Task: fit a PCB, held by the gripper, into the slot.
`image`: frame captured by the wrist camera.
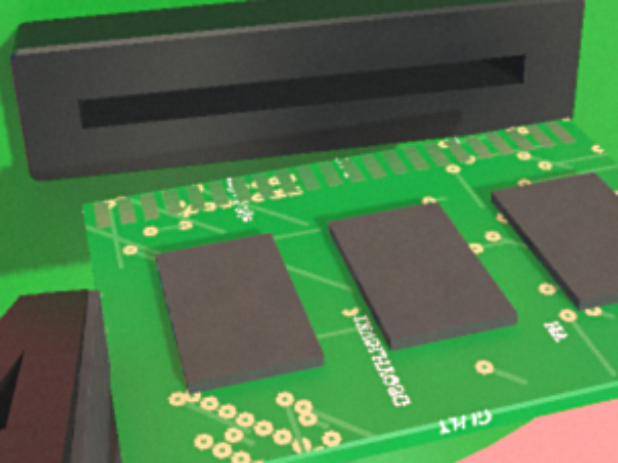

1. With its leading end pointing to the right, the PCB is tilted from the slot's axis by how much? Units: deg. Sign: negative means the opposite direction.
-7
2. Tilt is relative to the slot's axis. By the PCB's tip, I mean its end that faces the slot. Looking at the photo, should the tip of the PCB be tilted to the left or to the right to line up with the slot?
To the right.
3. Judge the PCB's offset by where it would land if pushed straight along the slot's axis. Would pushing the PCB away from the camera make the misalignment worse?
No
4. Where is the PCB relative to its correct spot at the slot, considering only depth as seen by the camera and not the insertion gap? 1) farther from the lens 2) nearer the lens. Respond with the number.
2
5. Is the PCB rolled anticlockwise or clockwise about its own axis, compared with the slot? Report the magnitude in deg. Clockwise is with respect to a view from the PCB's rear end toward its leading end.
0 degrees
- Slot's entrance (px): (305, 91)
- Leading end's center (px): (335, 165)
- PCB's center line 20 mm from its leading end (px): (422, 313)
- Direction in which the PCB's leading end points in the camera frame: [-0.22, -0.40, 0.89]
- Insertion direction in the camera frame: [-0.10, -0.42, 0.90]
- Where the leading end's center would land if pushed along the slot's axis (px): (304, 80)
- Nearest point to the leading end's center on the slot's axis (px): (336, 178)
